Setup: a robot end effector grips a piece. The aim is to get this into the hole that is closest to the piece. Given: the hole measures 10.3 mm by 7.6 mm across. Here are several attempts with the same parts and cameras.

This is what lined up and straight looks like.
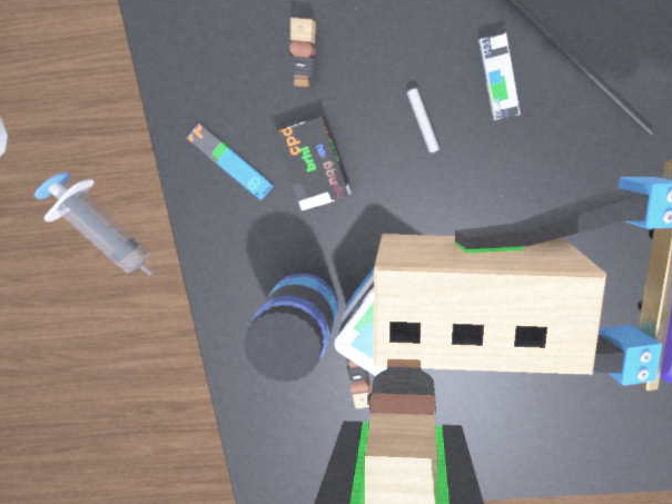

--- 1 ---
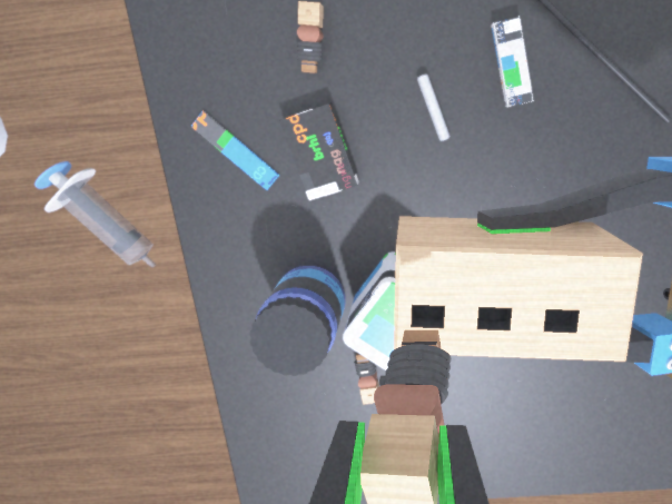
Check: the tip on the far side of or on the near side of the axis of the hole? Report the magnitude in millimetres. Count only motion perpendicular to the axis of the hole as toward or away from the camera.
1.6 mm to the near side
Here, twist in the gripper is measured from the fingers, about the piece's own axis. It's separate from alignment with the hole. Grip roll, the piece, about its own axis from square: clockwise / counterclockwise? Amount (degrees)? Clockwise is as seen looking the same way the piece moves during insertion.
10° counterclockwise
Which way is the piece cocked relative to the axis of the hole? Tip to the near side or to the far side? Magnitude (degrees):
17° to the near side
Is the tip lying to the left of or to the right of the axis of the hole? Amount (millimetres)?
1.8 mm left
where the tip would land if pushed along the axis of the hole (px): x=421, y=312

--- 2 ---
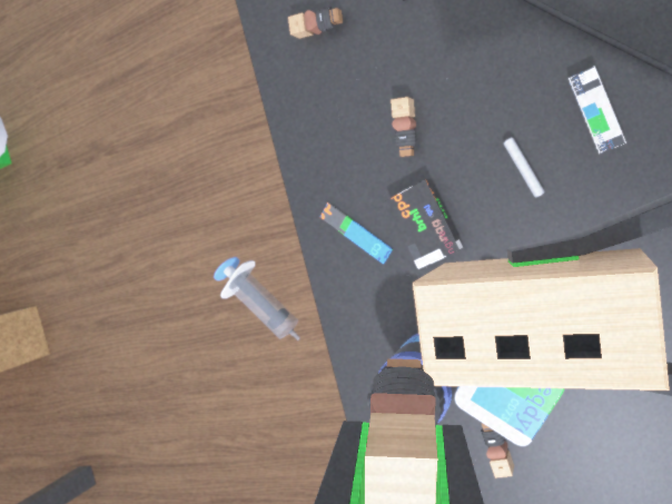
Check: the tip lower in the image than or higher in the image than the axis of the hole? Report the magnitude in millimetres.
1.9 mm higher
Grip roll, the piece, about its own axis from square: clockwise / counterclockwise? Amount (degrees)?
0°
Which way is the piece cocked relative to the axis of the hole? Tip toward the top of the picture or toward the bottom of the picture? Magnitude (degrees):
8° up
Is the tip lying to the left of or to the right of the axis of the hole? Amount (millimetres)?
6.1 mm left
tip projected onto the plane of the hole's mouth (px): x=431, y=339

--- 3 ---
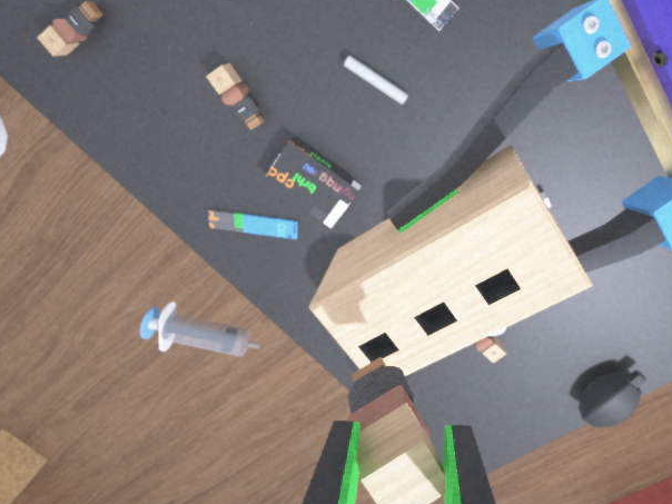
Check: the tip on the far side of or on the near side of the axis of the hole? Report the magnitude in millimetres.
0.3 mm to the near side
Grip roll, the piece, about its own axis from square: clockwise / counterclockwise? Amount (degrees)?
29° counterclockwise
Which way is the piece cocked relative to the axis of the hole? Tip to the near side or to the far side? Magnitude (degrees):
14° to the far side
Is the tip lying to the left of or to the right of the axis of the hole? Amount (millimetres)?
0.3 mm left
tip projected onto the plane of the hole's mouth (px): x=377, y=347

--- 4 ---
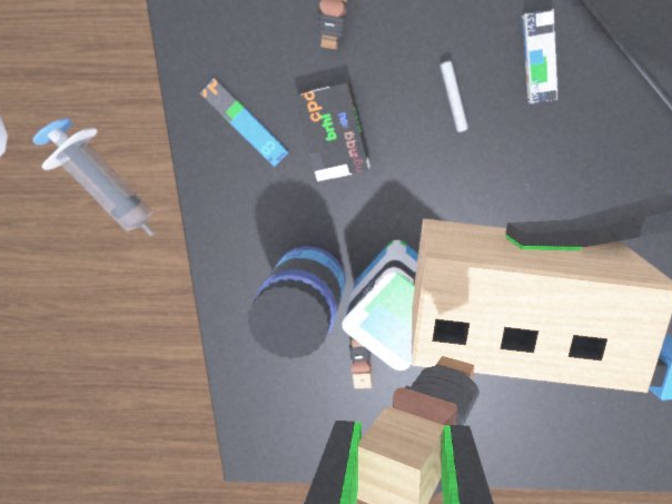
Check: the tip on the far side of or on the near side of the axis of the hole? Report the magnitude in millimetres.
4.5 mm to the far side
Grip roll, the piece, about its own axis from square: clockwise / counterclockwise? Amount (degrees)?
0°
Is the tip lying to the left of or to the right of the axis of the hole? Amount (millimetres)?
0.3 mm right
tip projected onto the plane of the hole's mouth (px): x=454, y=345
